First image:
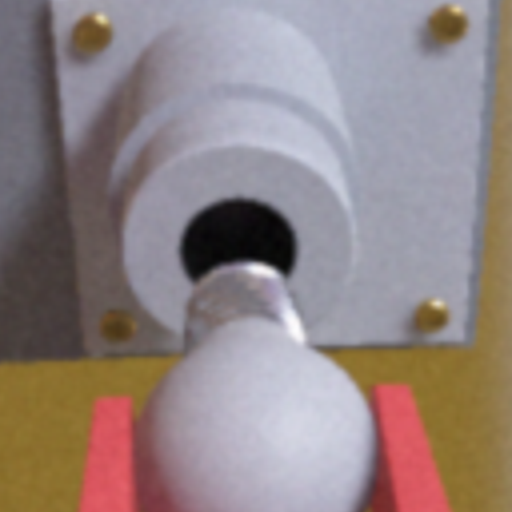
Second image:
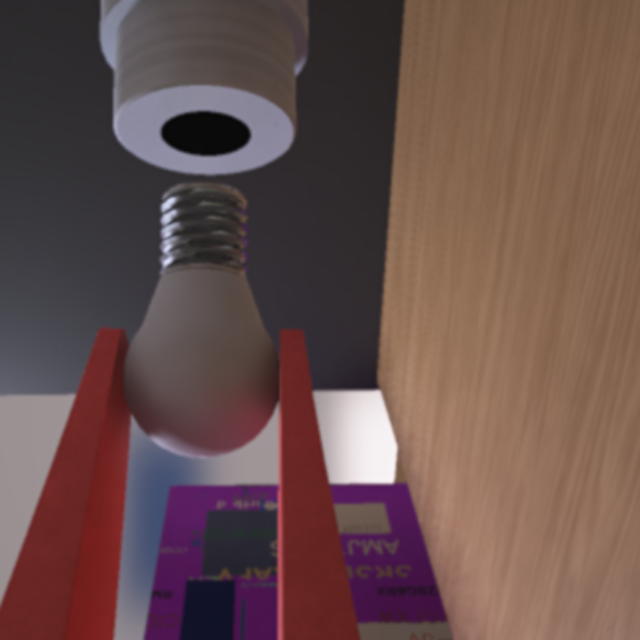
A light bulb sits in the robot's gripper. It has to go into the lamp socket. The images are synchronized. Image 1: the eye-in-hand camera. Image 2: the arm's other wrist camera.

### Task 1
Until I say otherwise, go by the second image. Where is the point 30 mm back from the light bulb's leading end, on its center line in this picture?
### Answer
(202, 413)

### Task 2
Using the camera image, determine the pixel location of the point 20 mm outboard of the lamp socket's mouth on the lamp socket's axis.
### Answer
(206, 270)

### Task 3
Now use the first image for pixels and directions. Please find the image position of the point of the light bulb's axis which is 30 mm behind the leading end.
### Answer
(257, 492)

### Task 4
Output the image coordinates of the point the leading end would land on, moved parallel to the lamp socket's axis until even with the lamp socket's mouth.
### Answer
(239, 265)

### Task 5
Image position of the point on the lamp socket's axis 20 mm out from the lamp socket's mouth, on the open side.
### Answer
(244, 346)

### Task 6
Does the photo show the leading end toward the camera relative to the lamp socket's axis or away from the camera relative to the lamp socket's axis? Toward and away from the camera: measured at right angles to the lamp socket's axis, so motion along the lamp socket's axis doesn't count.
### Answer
Away

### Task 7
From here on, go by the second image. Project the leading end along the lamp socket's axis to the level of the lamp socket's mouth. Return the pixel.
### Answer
(204, 128)

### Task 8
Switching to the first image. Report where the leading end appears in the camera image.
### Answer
(242, 312)

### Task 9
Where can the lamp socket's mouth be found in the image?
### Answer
(238, 250)

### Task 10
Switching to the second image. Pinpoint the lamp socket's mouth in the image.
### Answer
(205, 134)

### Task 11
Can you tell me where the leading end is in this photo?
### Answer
(204, 199)

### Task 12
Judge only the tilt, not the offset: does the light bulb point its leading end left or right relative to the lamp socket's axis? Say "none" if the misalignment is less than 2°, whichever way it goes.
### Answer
none

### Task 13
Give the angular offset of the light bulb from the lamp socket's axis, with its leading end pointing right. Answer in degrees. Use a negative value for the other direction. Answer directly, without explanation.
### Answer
+0.7
